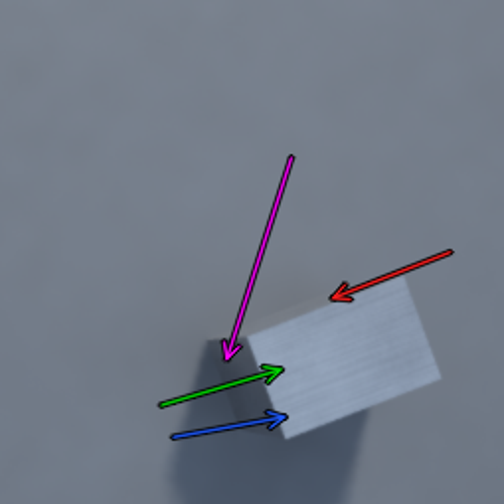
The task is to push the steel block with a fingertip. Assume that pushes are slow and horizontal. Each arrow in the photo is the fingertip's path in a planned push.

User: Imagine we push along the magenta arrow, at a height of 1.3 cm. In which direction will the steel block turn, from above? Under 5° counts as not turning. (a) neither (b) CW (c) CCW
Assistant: c

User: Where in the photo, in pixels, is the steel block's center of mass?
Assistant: (316, 358)
